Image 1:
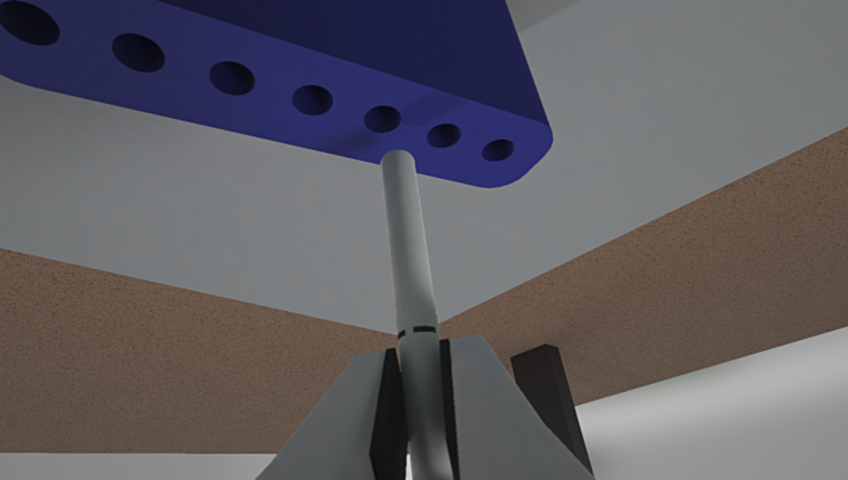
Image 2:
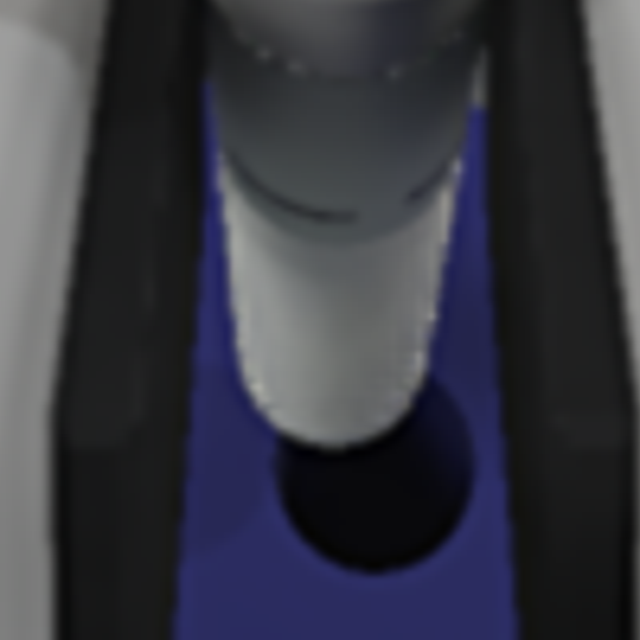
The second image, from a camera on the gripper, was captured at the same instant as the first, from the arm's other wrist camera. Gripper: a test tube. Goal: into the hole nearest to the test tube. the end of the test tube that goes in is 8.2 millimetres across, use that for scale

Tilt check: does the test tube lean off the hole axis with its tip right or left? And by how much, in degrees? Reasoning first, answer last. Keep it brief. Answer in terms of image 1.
Tip at [396, 159]
50 mm back along its center line: [421, 361]
If it were straight, that would be at [424, 360]
The difference has a component of 2.5 px left
At about 5.23 px/mm, that's 2.5 / 5.23 = 0.5 mm
Its rear end leans asin(0.5 / 50) = 1° that way, so its tip points right
Final answer: 1° right
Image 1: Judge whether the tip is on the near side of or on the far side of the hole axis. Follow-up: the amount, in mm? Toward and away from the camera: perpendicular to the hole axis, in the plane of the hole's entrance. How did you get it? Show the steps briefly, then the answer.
Tip at [396, 159], hole at [382, 119]
Gap along the axis ≈ 10.9 mm
Pushed straight in, it lands at [392, 126]
Its miss has a component of 8.6 px to the far side
Scale that way ≈ 2.86 px/mm
Offset = 8.6 / 2.86 = 3.0 mm
Final answer: 3.0 mm to the far side
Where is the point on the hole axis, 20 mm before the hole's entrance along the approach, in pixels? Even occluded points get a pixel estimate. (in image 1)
[390, 183]
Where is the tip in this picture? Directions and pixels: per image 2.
[333, 347]
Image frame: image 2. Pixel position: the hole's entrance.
[374, 464]
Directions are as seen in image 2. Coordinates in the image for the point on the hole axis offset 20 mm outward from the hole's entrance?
[378, 388]
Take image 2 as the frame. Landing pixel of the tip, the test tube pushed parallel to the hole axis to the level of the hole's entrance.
[333, 390]
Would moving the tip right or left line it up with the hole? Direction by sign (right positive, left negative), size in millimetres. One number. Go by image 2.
+1.9
